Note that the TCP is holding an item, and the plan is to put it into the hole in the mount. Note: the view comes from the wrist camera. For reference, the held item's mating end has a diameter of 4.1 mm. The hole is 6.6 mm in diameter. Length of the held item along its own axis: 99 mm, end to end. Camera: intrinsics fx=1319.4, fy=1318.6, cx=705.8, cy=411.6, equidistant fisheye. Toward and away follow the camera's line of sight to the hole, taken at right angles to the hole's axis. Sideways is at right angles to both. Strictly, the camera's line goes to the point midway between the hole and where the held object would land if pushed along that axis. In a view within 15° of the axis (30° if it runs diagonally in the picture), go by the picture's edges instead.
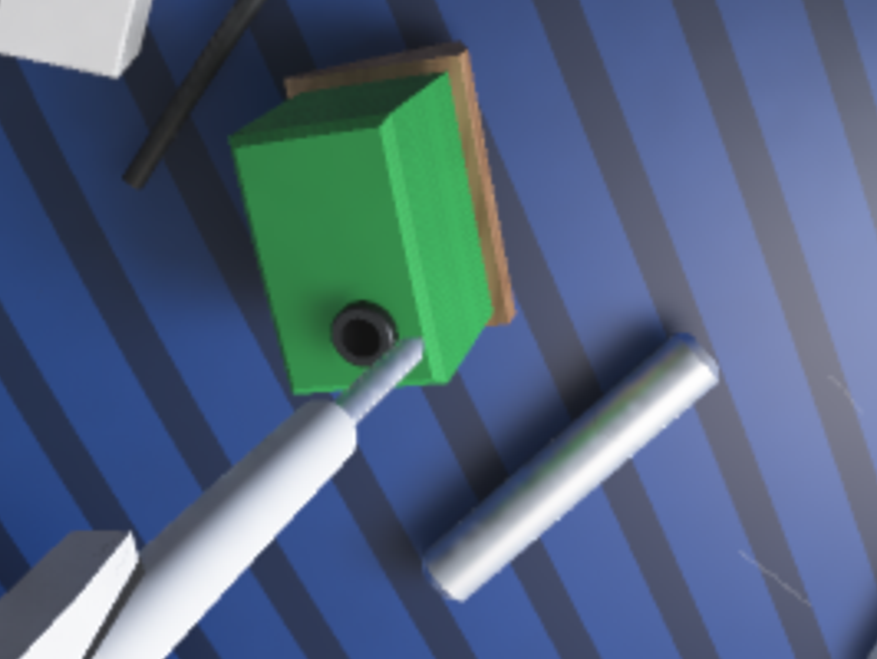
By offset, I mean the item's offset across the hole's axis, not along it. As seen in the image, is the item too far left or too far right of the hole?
Too far right

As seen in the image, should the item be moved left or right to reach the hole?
Left

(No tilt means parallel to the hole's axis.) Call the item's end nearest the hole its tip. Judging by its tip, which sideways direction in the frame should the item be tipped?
Left

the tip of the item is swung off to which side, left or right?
right

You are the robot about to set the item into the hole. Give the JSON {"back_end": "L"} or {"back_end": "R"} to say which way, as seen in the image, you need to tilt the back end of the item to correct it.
{"back_end": "R"}

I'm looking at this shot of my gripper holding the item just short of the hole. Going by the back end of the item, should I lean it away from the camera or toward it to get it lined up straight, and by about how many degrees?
Away from the camera, 5.6°

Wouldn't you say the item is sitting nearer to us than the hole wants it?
Yes

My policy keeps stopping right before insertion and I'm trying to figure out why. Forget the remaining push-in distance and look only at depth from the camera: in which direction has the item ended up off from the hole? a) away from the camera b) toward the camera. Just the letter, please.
b
